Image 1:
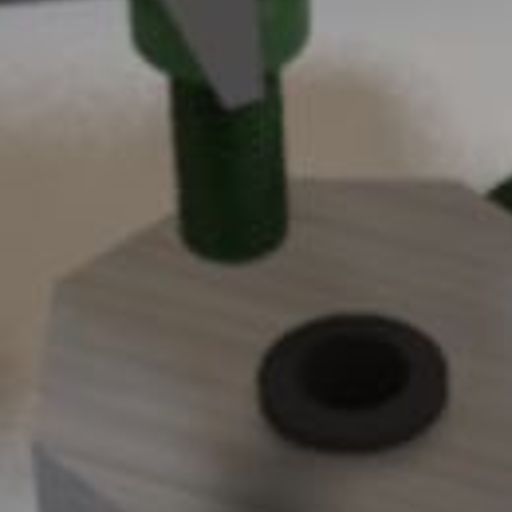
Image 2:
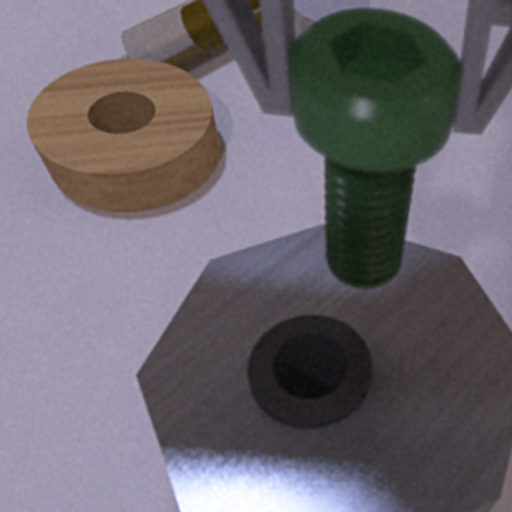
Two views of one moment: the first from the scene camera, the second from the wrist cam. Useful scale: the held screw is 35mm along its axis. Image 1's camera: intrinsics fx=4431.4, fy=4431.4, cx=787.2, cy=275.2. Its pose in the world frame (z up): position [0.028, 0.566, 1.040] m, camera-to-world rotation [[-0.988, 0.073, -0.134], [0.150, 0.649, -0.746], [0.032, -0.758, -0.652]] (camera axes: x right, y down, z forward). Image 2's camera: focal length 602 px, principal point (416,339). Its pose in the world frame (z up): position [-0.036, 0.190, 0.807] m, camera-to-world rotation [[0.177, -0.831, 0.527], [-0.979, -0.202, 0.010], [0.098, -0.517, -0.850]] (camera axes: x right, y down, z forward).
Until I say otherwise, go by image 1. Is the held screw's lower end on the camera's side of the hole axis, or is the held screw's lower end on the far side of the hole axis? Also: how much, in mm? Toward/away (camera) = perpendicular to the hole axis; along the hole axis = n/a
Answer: 5.7 mm to the far side
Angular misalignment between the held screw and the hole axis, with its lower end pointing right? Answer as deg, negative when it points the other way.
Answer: 0.1
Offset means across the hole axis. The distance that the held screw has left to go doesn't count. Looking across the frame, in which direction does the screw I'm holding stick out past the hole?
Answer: To the left.
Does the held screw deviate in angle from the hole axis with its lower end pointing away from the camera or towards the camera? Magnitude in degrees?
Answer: 1.0 deg towards
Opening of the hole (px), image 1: (352,372)
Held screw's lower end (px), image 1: (234,233)
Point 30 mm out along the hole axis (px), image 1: (343,158)
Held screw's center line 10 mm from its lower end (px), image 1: (229,159)
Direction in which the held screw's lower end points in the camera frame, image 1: [-0.03, 0.77, 0.64]
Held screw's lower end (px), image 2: (363,259)
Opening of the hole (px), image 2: (310,365)
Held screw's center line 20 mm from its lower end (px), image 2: (370,161)
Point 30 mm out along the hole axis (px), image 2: (298,249)
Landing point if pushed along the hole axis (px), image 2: (361,316)
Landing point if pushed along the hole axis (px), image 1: (241,343)
